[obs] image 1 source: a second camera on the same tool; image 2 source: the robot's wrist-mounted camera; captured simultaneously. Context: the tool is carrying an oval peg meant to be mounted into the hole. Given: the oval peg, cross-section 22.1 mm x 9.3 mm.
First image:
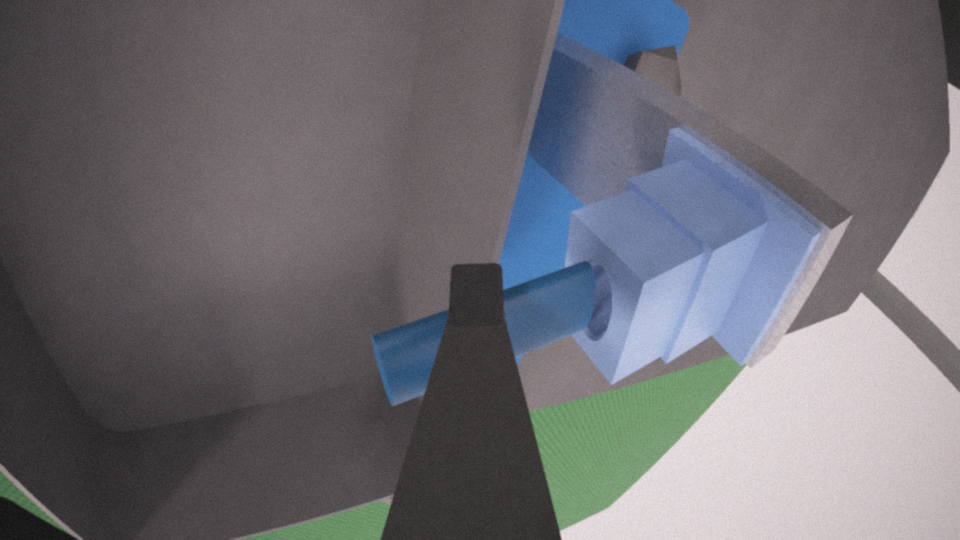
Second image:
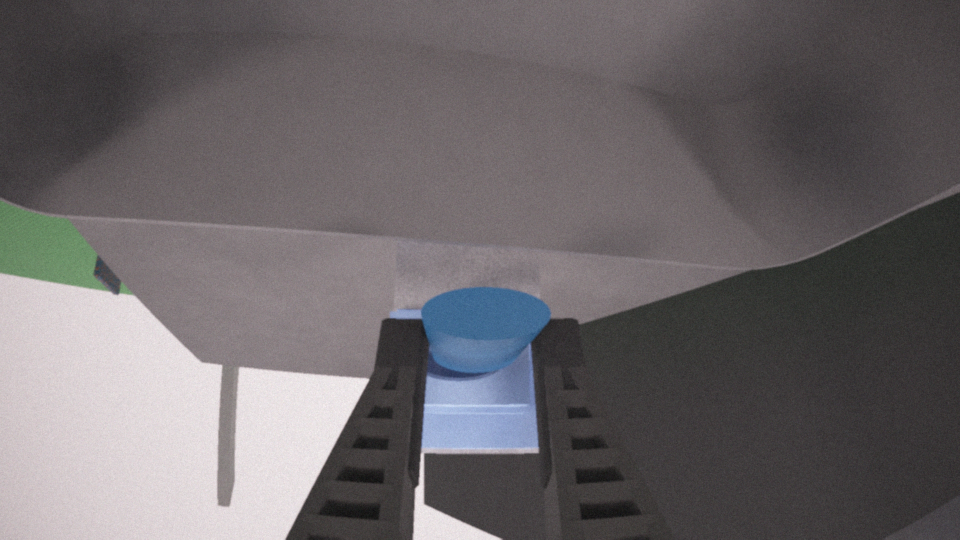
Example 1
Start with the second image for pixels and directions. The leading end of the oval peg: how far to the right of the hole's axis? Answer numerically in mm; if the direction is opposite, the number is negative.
4.5
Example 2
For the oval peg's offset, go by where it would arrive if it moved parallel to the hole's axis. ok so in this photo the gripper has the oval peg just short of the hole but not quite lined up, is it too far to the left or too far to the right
too far to the right
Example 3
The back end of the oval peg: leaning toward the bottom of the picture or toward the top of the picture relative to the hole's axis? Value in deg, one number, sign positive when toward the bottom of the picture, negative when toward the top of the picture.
-1
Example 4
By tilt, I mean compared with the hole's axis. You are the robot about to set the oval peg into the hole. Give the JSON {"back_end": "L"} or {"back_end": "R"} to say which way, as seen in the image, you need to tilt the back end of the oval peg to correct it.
{"back_end": "L"}
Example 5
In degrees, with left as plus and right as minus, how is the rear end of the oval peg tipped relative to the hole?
-3°
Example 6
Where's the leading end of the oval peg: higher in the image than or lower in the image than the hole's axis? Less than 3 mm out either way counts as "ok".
ok
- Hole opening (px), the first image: (593, 303)
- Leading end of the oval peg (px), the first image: (581, 297)
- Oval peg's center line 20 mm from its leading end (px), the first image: (505, 327)
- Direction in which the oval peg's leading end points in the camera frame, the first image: [0.90, -0.30, 0.33]
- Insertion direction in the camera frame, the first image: [0.89, -0.35, 0.30]
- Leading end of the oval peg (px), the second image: (474, 355)
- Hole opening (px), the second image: (458, 357)
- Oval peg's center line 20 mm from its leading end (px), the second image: (478, 342)
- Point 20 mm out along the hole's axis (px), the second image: (454, 347)
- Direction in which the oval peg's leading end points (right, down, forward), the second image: [-0.05, 0.32, 0.95]
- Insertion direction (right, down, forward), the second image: [0.00, 0.30, 0.95]
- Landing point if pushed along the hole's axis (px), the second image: (474, 357)
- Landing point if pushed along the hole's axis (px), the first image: (596, 291)
